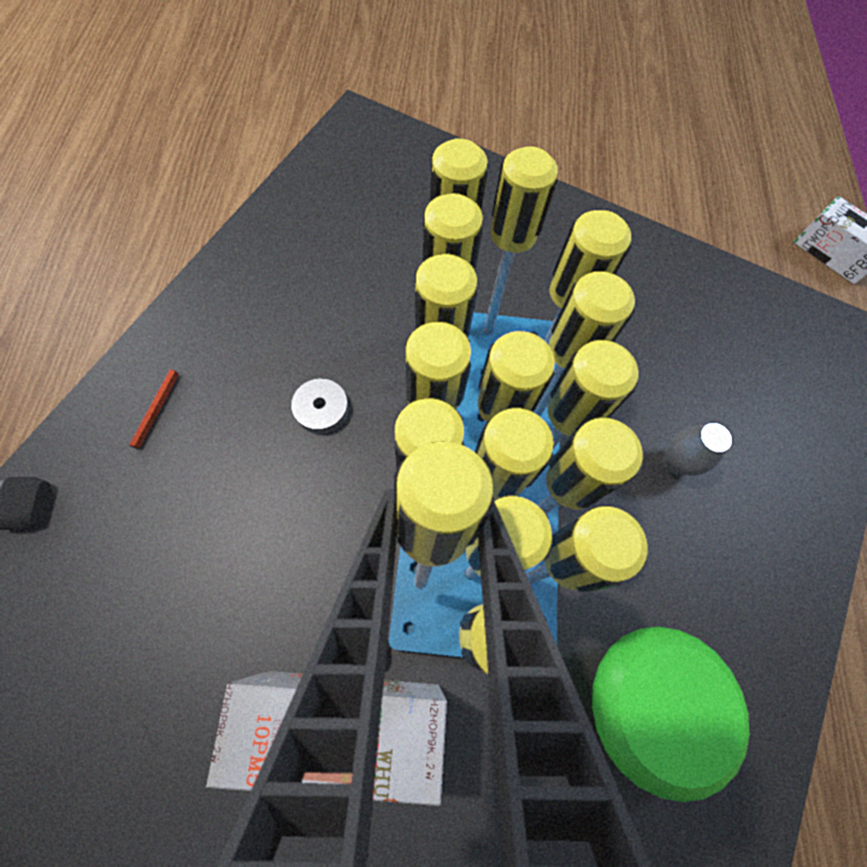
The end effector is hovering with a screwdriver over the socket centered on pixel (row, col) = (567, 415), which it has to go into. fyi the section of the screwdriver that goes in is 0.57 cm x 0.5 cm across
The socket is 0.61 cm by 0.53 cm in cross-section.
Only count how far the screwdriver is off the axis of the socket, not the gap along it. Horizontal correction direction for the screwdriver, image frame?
left
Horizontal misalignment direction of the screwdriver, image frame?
right
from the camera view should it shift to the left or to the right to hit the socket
to the left
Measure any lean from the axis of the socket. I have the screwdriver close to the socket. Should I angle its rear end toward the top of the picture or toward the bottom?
Bottom
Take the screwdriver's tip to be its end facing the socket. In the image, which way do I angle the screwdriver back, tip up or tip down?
Tip up
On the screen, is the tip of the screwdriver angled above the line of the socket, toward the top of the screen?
No
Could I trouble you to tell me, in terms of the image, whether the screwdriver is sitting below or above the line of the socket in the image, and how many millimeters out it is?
Below, 10.2 mm
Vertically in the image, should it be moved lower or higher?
Higher
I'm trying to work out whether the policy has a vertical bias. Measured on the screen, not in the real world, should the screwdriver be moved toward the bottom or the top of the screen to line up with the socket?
Top
